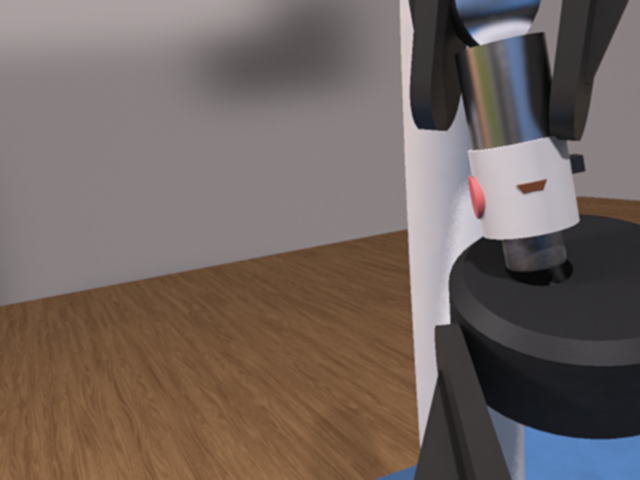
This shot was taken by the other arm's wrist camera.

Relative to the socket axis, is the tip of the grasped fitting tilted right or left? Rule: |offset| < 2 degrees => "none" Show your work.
Tip at (536, 263)
30 mm back along its center line: (502, 68)
If it were straight, that would be at (543, 72)
The difference has a component of 42.7 px left
At about 7.48 px/mm, that's 42.7 / 7.48 = 5.7 mm
Its tail end leans asin(5.7 / 30) = 11° that way, so its tip points right
Answer: Right
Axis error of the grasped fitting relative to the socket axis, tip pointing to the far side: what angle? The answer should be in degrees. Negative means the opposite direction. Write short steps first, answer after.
If it were straight, the grasped fitting would be seen about 57° from end-on
It's seen about 76° from end-on
Its tail end leans 76 - 57 = 19° to the far side, so its tip points to the near side
Answer: -19
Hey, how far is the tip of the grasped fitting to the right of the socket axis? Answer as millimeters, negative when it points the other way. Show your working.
Tip at (536, 263), socket at (538, 267)
Gap along the axis ≈ 1.7 mm
Pushed straight in, it lands at (536, 273)
Its miss has a component of 2.5 px left
Scale that way ≈ 6.72 px/mm
Offset = 2.5 / 6.72 = 0.4 mm
Answer: -0.4
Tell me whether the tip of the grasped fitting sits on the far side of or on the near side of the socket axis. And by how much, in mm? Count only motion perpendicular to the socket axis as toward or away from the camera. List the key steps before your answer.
Tip at (536, 263), socket at (538, 267)
Gap along the axis ≈ 1.7 mm
Pushed straight in, it lands at (536, 273)
Its miss has a component of 5.4 px to the near side
Scale that way ≈ 3.52 px/mm
Offset = 5.4 / 3.52 = 1.5 mm
Answer: Near side, 1.5 mm
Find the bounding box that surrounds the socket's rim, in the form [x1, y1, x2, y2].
[505, 250, 573, 286]
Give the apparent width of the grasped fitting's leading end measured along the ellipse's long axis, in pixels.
58 px
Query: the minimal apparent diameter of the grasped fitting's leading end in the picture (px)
13 px
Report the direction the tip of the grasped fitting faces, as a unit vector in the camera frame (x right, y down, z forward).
[0.21, 0.97, 0.15]
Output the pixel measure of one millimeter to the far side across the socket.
3.5
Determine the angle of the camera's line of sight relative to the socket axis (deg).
57 degrees
